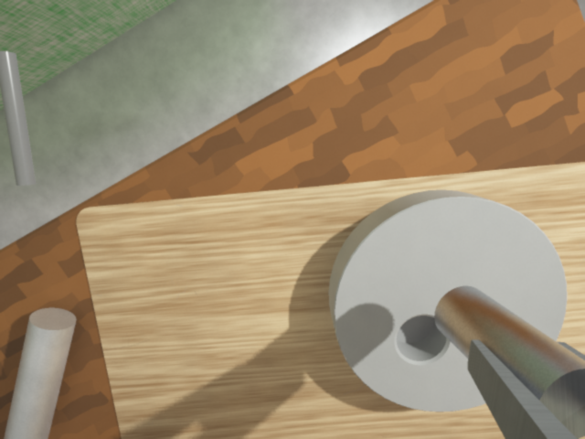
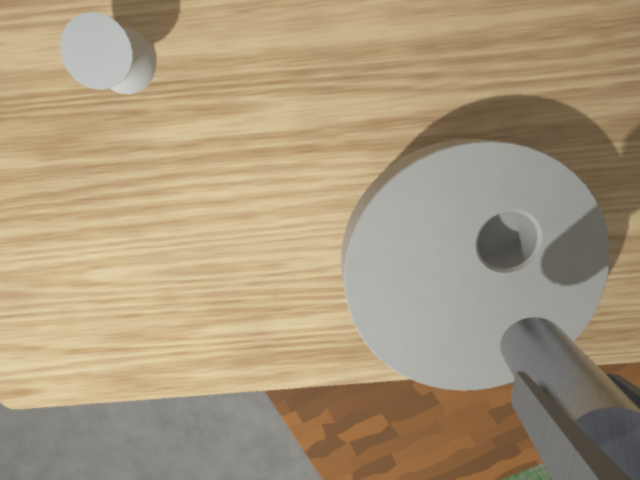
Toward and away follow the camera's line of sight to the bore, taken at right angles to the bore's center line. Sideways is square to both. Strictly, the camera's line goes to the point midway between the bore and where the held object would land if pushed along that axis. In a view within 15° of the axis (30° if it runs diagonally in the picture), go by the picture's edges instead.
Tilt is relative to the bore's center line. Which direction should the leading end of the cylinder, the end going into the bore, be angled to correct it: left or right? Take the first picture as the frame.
right

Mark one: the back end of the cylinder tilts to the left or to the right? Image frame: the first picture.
right

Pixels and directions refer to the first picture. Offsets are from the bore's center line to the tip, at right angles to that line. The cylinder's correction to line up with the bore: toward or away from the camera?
Away

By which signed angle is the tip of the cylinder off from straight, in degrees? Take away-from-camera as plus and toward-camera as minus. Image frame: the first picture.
-6°

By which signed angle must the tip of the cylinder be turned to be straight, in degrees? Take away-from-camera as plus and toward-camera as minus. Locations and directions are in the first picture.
+6°

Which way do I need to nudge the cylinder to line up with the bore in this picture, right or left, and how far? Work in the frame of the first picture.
Left, 23.5 mm

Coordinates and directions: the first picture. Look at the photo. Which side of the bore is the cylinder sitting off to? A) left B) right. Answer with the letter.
B
